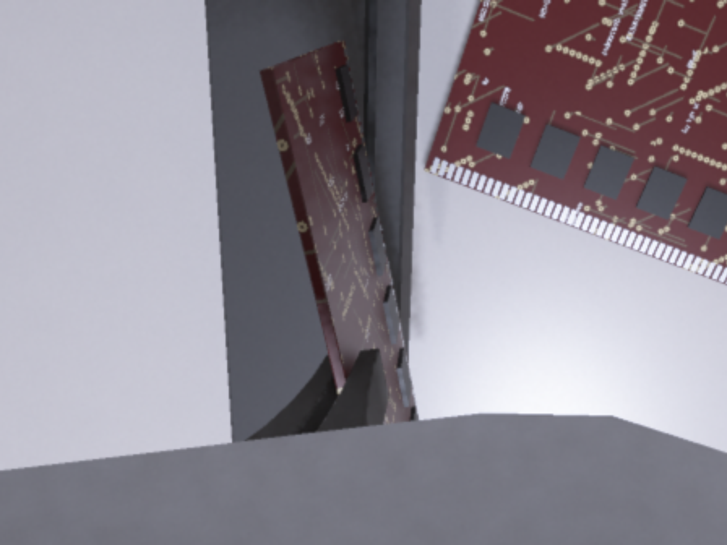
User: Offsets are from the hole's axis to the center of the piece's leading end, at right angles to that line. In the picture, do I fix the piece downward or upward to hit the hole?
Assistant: Fix it upward in the picture.
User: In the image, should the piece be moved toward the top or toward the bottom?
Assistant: Top
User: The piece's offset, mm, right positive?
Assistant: 4.4 mm
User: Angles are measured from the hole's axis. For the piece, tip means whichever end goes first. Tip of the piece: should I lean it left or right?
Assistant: Right.
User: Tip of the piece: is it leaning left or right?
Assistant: Left.
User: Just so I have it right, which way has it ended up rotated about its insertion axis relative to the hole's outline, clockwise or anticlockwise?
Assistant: Anticlockwise
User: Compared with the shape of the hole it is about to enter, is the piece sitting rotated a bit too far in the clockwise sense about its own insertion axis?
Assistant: No
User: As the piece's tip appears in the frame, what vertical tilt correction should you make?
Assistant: Tip tilted down
